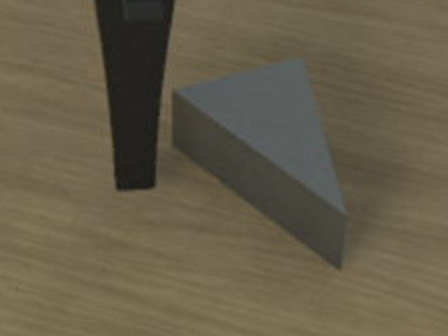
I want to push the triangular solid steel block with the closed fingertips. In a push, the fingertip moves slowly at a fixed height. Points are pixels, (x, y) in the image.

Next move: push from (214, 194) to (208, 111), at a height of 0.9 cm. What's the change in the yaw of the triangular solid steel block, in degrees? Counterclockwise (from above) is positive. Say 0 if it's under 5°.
-26

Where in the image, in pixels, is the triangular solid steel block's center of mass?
(269, 145)

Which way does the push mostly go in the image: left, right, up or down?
up
